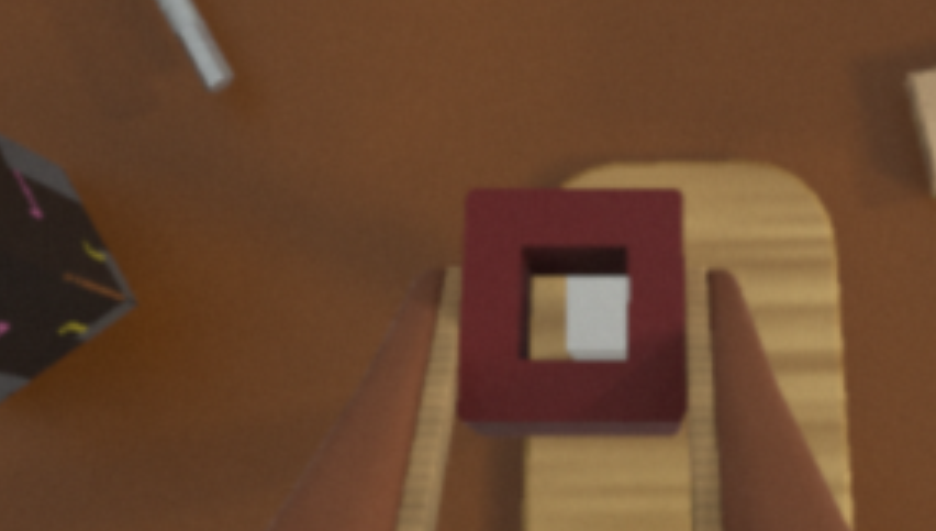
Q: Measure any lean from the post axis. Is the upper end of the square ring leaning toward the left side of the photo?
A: No
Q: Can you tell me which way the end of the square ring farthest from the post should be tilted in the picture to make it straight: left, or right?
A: Left
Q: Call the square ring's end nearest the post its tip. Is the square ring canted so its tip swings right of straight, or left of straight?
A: Left
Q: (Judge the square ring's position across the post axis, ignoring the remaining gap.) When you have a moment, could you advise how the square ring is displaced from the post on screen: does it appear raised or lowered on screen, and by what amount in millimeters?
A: Lowered, 3.7 mm
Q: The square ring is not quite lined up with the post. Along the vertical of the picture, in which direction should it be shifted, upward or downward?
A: Upward
